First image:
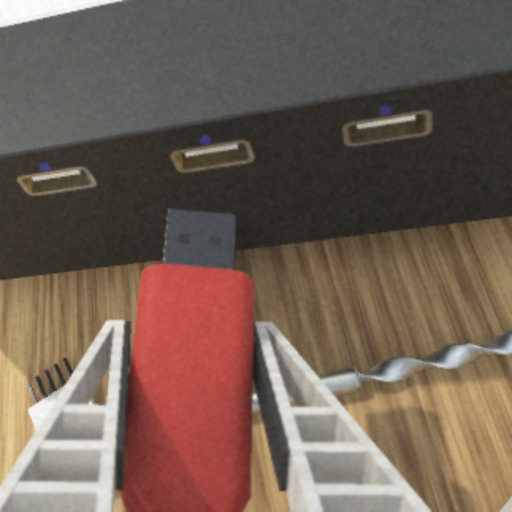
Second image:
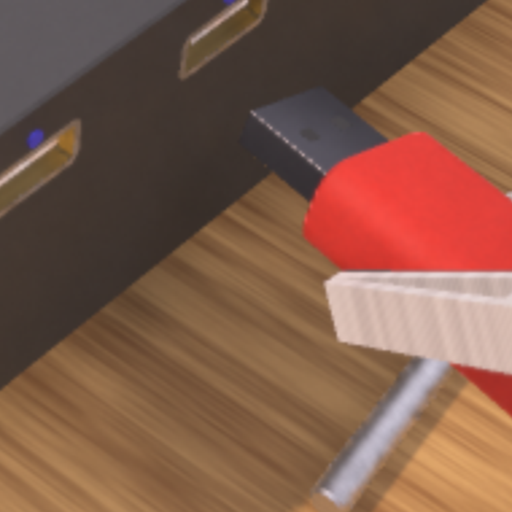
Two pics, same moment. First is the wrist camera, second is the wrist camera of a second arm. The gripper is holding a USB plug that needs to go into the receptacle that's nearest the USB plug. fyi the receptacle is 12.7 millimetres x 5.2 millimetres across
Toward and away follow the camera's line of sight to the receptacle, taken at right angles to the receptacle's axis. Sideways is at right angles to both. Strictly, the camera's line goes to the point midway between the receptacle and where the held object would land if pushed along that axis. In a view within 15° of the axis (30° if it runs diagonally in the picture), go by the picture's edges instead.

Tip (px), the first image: [201, 216]
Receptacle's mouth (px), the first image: [212, 156]
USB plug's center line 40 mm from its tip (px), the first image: [185, 460]
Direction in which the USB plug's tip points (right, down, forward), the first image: [0.10, -0.81, 0.58]
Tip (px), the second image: [279, 113]
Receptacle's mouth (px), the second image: [224, 29]
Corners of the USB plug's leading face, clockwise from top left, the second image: [250, 109], [321, 84], [307, 116], [236, 142]
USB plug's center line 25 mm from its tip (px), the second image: [458, 261]
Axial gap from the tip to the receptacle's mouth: 10.6 mm
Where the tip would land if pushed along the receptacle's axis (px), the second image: [204, 58]
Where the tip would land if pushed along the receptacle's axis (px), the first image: [200, 167]
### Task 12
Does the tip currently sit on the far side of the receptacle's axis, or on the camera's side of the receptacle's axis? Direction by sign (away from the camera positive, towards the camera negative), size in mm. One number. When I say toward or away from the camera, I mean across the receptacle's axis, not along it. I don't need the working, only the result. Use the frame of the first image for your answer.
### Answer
3.3
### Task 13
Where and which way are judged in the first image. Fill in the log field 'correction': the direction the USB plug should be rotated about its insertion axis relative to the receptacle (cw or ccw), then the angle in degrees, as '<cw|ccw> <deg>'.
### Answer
ccw 17.8
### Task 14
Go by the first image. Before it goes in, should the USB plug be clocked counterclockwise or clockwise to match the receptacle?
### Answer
counterclockwise
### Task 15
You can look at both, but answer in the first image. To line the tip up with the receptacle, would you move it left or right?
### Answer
Right
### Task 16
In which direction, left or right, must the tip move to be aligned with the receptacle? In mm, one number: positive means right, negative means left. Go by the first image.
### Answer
2.3
